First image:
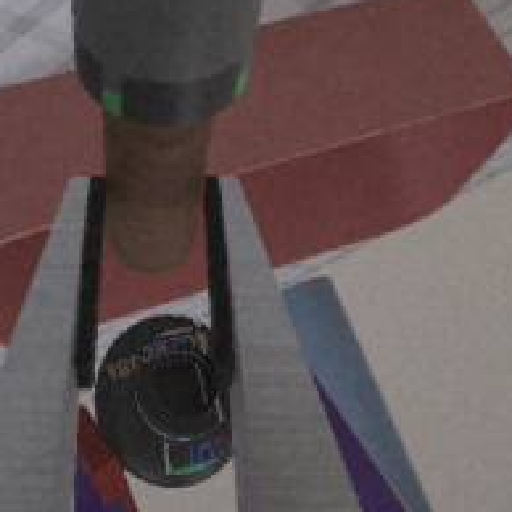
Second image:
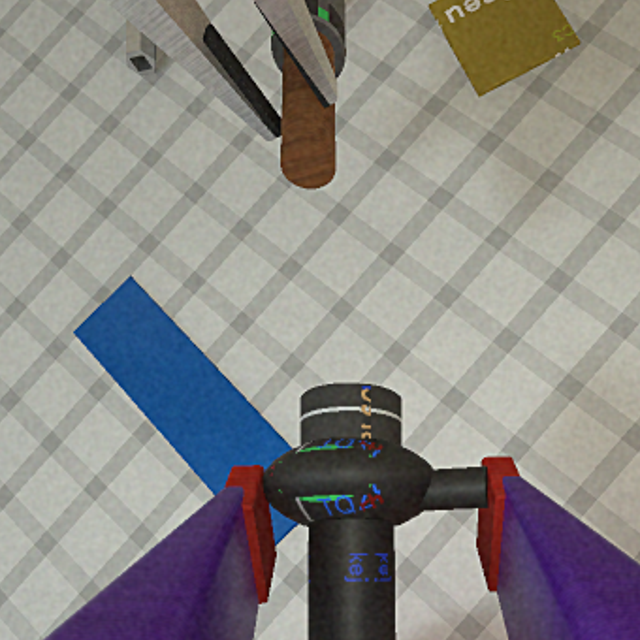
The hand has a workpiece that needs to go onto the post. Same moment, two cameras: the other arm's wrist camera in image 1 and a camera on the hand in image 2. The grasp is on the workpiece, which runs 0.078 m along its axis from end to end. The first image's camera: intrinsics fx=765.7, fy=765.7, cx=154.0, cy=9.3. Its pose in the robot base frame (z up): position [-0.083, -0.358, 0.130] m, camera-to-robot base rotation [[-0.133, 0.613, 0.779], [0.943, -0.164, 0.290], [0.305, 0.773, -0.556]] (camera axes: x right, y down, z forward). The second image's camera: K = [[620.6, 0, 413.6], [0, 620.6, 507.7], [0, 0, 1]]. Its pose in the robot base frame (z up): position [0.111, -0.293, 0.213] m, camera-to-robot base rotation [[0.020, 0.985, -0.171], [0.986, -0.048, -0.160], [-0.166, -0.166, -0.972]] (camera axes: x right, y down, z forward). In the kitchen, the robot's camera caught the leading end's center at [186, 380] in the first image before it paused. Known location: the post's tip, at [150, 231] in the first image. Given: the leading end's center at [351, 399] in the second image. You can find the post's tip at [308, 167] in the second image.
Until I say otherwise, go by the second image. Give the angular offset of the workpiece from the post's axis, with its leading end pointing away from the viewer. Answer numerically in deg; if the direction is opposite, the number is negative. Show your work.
If it were straight, the workpiece would be seen about 62° from end-on
It's seen about 72° from end-on
Its rear end leans 72 - 62 = 10° away from the viewer, so its leading end points toward the viewer
Answer: -10
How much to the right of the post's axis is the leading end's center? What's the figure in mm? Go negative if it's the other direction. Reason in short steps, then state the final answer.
Leading end at [351, 399], post at [308, 167]
Gap along the axis ≈ 58.9 mm
Pushed straight on, it lands at [346, 155]
Its miss has a component of 38.5 px to the right
Scale that way ≈ 4.65 px/mm
Offset = 38.5 / 4.65 = 8.3 mm
Answer: 8.3
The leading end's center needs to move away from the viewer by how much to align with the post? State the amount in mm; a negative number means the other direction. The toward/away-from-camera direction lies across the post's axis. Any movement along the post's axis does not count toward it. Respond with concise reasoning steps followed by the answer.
The second image: leading end at [351, 399], post at [308, 167]
The first image: leading end at [186, 380], post at [150, 231]
Let g be the gap along the axis, d the offset away from the second image's camera, and s the offset to the right in the second image
s ≈ 8.3 mm
In the second image it looks 37.2 mm out along the axis: 0.68 g + 0.73 d - 0.03 s = 37.2
In the first image it looks 26.4 mm out along the axis: 0.48 g - 0.68 d - 0.55 s = 26.4
Solving: g = 59.1 mm, d = -3.8 mm
Answer: 3.8
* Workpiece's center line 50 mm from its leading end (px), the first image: [148, 422]
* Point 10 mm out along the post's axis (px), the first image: [147, 266]
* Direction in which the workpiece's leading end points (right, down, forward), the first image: [0.15, -0.59, -0.79]
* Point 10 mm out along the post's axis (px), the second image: [308, 203]
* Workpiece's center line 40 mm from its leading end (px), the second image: [351, 617]
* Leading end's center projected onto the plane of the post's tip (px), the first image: [217, 220]
